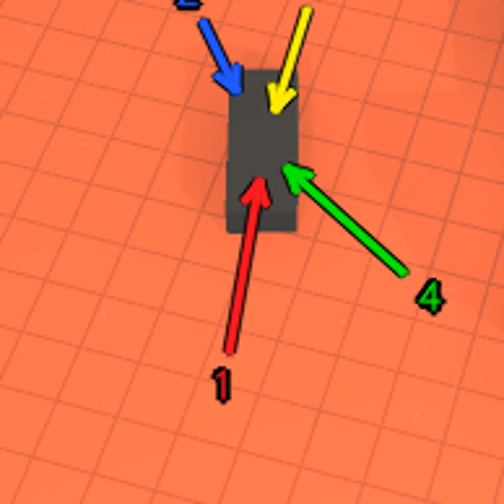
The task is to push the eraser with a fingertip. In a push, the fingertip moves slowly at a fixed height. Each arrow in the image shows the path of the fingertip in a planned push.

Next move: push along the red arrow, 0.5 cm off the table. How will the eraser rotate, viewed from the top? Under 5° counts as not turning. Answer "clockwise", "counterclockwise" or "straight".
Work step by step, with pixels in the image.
The push goes from (229, 351) to (259, 181).
In the image, it goes mostly up.
The center of mass is at (263, 149).
The push's line passes through the center of mass.
Pushing up, through the center of mass, slides it with almost no turn.
Answer: straight
